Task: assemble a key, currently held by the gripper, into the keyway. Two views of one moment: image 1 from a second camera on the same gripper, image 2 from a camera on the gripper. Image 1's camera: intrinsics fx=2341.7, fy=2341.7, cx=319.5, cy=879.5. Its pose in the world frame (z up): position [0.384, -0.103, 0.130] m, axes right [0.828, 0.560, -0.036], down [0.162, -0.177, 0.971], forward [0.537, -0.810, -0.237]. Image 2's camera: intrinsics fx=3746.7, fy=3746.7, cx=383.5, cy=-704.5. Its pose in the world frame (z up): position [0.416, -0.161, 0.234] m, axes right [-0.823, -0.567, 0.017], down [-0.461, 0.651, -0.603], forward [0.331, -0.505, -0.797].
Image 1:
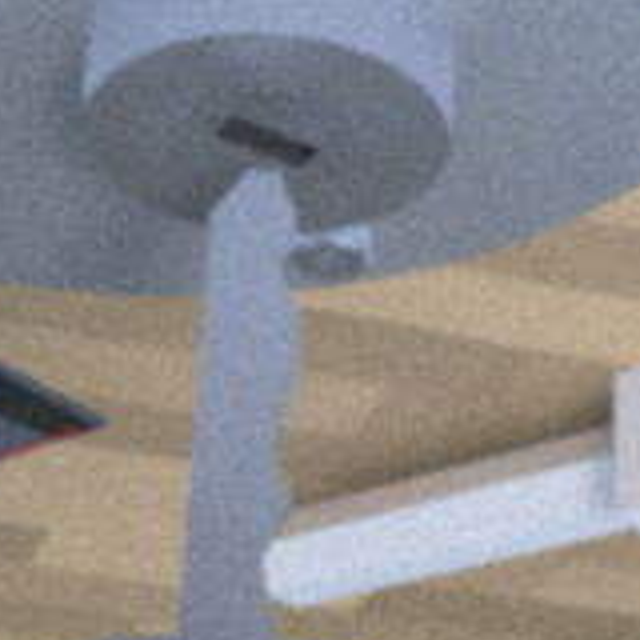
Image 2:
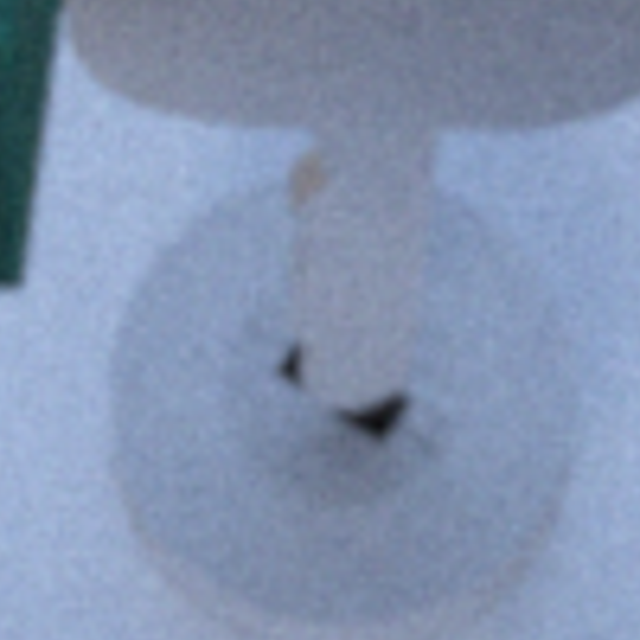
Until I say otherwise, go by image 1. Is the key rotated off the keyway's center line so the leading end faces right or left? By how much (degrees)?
right, 1°

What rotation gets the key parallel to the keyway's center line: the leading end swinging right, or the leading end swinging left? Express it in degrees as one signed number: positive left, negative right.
1
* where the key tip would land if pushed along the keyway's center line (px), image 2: (342, 412)
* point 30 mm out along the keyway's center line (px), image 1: (246, 574)
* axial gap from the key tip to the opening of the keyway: 3.6 mm
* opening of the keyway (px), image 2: (343, 386)
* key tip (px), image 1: (264, 180)
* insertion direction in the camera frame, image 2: [-0.02, 0.60, 0.80]
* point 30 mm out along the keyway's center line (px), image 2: (349, 138)
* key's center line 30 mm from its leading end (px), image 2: (368, 108)

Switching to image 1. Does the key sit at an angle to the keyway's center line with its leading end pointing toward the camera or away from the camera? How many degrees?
toward, 2°
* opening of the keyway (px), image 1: (266, 141)
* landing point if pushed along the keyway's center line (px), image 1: (266, 130)

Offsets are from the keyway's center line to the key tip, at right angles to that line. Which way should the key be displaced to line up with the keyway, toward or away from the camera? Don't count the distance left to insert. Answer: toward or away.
away

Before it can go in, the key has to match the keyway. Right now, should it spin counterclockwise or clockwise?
clockwise
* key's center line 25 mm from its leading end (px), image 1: (237, 550)
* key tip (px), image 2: (342, 385)

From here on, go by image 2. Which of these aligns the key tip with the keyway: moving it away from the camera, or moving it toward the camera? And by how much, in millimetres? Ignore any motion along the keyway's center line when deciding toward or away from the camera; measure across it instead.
away, 1.3 mm

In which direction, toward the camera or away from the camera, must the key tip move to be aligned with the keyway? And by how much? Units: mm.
away, 1.3 mm
